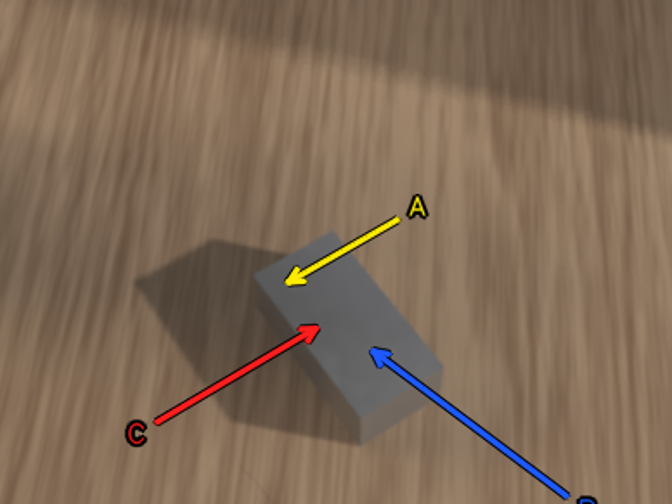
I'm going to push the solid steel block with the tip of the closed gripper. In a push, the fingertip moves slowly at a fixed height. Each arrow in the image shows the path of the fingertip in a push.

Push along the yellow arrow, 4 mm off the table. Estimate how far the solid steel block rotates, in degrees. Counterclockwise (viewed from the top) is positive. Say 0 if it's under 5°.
40
